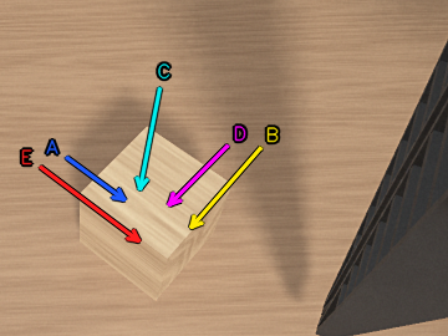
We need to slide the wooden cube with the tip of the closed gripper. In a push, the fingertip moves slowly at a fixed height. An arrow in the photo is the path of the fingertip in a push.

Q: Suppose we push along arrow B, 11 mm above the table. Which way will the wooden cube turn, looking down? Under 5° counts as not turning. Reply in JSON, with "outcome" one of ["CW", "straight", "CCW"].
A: {"outcome": "CW"}
